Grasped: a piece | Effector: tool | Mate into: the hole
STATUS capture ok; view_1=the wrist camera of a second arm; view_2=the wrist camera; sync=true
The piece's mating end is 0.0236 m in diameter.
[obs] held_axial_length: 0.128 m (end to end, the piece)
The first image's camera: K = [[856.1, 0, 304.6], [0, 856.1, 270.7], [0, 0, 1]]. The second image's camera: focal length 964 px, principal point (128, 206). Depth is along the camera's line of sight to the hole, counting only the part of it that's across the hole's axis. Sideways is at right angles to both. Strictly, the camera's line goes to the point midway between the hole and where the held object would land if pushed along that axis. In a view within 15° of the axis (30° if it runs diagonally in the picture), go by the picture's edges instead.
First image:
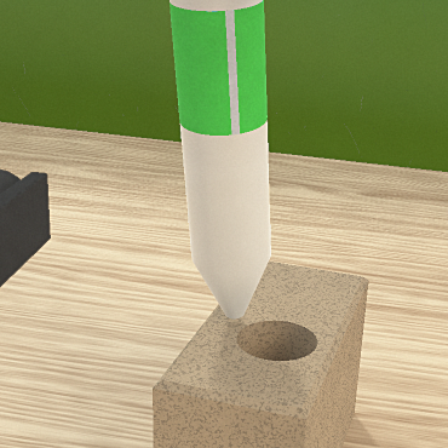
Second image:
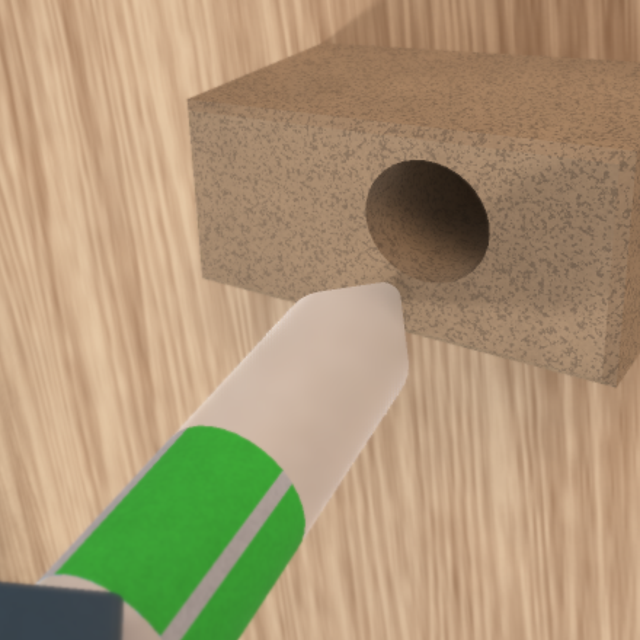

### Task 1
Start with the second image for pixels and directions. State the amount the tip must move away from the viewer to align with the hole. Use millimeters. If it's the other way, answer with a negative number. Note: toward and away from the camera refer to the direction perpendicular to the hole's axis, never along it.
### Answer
-16.0
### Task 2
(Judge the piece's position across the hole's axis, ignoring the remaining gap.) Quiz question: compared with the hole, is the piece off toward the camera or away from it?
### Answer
Away from it
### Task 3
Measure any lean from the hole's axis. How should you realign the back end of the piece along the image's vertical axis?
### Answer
Tilt it up
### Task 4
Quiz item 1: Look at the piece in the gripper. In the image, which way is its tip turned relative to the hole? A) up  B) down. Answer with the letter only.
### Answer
A
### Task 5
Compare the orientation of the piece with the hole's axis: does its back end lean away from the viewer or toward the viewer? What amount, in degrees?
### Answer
3° toward
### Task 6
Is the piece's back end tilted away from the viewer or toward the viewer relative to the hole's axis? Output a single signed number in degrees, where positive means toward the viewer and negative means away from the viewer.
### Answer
3
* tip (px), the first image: (234, 313)
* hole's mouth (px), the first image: (277, 339)
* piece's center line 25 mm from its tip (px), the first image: (230, 243)
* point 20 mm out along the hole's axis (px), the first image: (280, 280)
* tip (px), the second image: (385, 295)
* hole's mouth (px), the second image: (424, 222)
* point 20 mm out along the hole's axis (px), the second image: (372, 262)
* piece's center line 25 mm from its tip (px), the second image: (335, 361)
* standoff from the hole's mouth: 2.6 mm
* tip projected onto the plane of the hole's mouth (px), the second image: (392, 290)
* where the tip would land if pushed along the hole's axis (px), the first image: (234, 320)
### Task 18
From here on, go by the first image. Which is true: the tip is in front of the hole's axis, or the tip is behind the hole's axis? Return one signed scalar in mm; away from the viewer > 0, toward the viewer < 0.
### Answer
10.8
